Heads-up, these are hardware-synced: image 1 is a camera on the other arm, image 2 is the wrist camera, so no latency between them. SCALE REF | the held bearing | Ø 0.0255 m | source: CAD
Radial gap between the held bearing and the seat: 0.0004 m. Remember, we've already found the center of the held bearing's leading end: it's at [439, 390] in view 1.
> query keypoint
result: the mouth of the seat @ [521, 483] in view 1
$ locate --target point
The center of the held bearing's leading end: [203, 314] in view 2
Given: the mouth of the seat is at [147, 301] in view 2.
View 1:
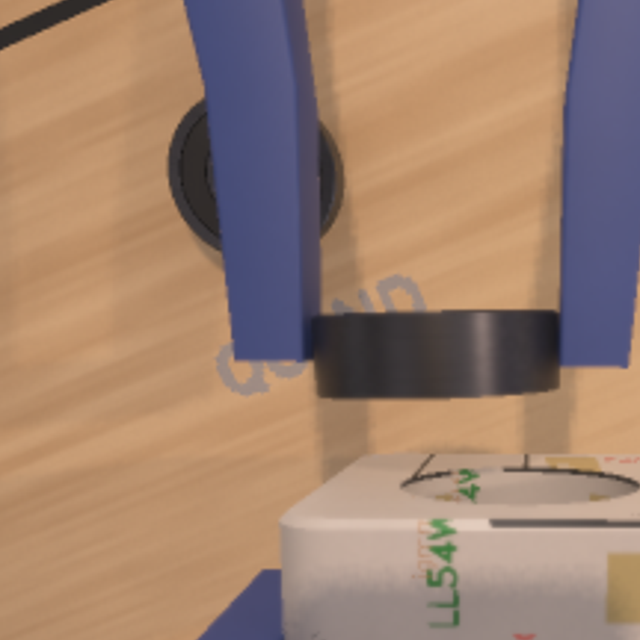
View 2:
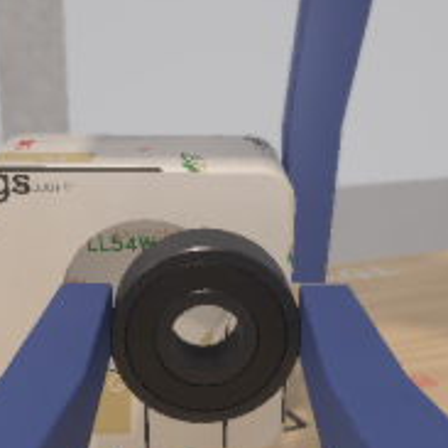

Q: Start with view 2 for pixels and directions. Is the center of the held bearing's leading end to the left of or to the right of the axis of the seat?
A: Right
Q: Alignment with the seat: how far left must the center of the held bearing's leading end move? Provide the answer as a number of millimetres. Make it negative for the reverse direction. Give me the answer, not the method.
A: +8.5
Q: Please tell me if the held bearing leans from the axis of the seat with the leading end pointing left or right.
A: Left
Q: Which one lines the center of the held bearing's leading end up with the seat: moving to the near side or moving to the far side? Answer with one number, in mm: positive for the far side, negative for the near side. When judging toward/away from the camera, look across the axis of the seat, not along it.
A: +2.9
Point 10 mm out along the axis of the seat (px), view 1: [521, 393]
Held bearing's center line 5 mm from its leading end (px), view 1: [437, 343]
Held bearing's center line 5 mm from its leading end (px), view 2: [205, 329]
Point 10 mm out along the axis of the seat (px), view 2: [143, 328]
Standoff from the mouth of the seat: 10.4 mm
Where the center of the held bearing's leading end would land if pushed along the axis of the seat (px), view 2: [203, 286]
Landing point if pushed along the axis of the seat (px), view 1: [440, 487]
